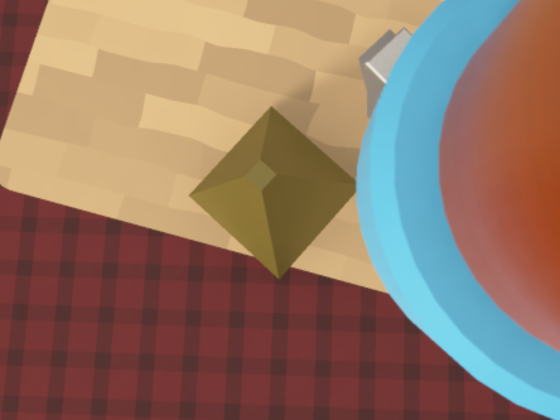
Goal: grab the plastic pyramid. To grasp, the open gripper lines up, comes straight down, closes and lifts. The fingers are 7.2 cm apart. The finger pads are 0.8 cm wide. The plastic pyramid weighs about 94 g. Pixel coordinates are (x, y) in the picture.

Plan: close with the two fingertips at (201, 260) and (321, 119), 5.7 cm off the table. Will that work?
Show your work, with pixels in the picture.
Way in: clear.
The fingers overlap it by 2.0 cm from their tips.
Width at the pads: 2.0 cm
Once gripped, the pads press on it about 20° from head-on.
Weight: about 94 g
Center of mass: (271, 187), 0.2 cm horizontally from the middle of where it's gripped
The pads can hold that.
Answer: Yes
